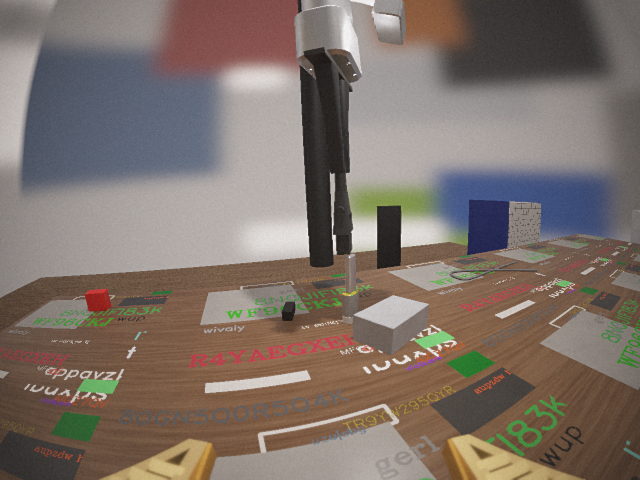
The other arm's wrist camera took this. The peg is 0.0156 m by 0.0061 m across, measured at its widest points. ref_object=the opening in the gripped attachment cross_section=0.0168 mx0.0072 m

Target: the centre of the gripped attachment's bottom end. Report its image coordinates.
(344, 251)
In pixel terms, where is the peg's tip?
(350, 255)
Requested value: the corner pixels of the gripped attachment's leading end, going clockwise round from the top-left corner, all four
(340, 248), (352, 248), (349, 254), (336, 254)
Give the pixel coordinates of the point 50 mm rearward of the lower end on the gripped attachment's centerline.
(342, 205)
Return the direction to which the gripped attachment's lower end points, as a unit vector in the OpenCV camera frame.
[0.07, 0.97, 0.22]
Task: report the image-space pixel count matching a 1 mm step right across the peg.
0.9
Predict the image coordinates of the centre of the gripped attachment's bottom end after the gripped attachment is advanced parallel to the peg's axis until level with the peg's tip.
(344, 254)
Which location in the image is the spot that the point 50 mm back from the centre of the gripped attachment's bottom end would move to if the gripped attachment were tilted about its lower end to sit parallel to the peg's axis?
(343, 205)
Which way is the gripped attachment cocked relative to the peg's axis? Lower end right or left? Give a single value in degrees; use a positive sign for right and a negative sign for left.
1.8
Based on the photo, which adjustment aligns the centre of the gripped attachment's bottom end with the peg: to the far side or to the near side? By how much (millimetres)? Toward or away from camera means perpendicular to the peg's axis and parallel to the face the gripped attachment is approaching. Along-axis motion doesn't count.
Unclear from this view: somewhere between 13.0 mm to the near side and 8.0 mm to the far side. A closer look or another angle would help.
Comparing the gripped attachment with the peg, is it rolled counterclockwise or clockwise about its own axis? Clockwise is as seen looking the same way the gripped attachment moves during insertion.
Counterclockwise
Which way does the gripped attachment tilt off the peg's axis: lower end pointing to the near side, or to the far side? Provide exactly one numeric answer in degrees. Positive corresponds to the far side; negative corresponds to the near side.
3.8
